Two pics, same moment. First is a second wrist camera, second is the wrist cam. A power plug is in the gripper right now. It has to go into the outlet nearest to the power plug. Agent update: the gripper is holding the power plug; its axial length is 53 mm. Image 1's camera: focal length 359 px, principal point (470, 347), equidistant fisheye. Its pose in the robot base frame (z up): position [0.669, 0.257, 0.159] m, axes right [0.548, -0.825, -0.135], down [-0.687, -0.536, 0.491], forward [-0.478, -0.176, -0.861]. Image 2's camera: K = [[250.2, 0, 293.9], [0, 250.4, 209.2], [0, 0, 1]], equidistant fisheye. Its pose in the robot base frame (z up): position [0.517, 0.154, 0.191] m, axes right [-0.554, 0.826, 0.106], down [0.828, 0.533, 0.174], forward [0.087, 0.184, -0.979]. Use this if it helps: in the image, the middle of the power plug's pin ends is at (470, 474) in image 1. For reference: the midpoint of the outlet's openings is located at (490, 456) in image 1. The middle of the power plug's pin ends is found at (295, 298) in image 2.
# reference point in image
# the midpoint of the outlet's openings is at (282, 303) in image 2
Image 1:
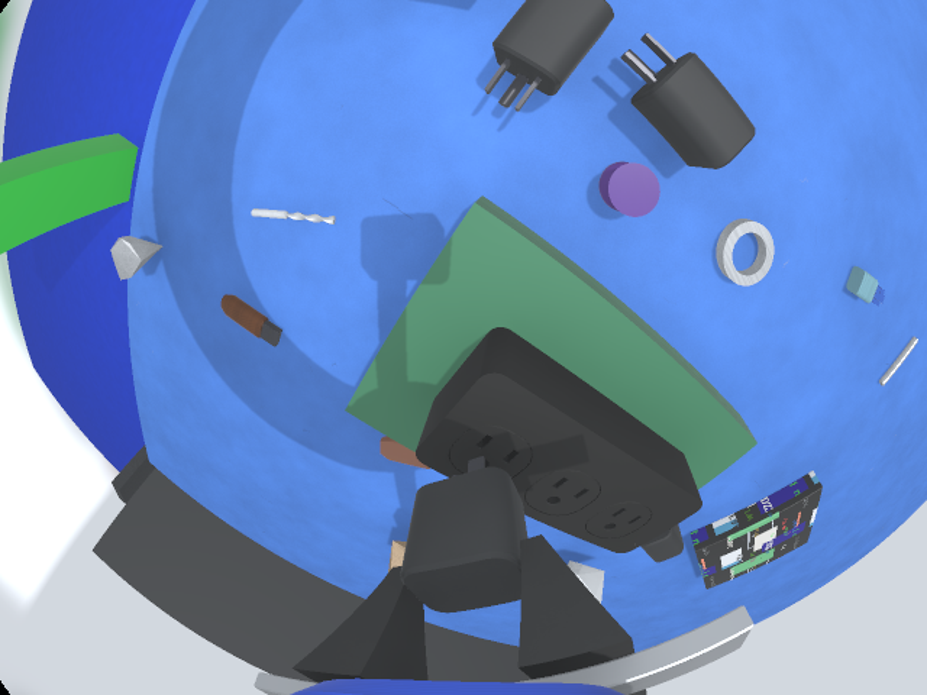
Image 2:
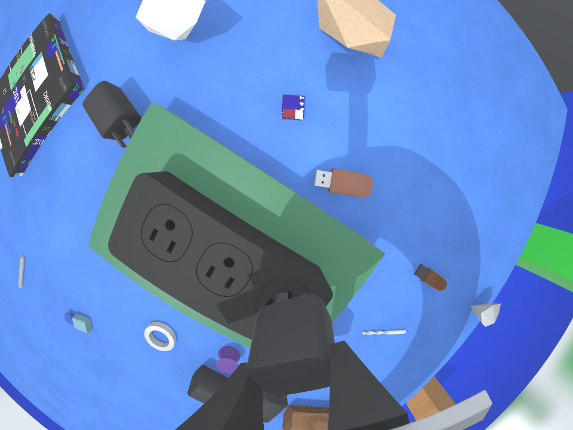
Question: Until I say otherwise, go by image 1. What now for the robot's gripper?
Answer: Swing the power plug's back end 6° to the left and 10° away from the viewer, pivoting on its leading end. Turn it 33° anticlockwise, as seen from its back end. Shift the power plug 6.5 mm to the right and 6.2 mm toward the viewer. Then slide it straight in.
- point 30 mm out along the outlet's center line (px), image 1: (481, 519)
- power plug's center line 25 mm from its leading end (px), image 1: (469, 520)
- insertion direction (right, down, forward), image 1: [0.14, -0.49, 0.86]
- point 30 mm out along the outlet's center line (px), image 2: (286, 333)
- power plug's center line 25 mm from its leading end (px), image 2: (294, 331)
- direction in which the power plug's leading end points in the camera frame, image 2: [0.01, -0.34, 0.94]
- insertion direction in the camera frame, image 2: [-0.11, -0.17, 0.98]
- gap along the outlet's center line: 5.4 mm
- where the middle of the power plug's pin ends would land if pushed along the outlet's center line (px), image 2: (294, 294)
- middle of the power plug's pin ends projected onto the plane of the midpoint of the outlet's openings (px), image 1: (472, 464)
